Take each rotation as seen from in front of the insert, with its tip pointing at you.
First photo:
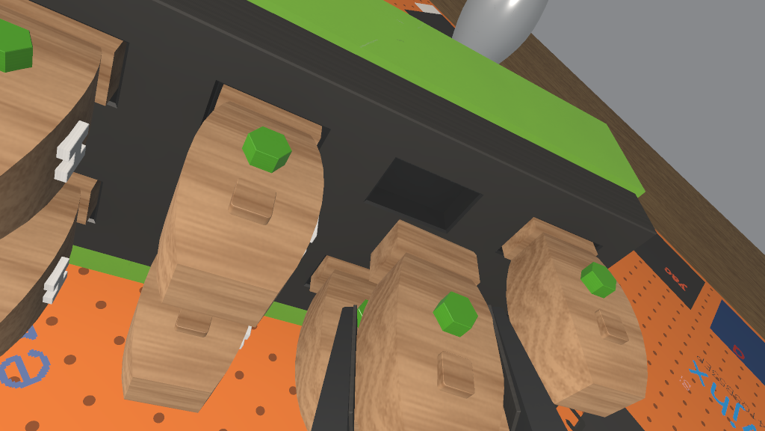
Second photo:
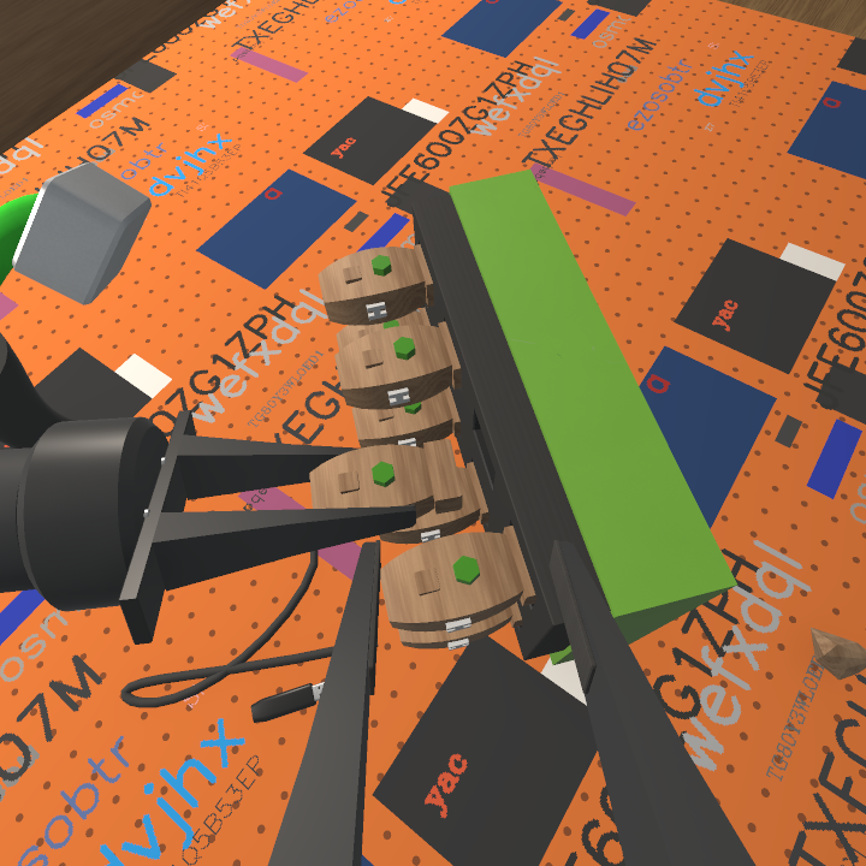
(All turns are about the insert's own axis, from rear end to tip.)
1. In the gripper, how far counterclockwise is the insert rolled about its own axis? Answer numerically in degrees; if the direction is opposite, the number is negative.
28
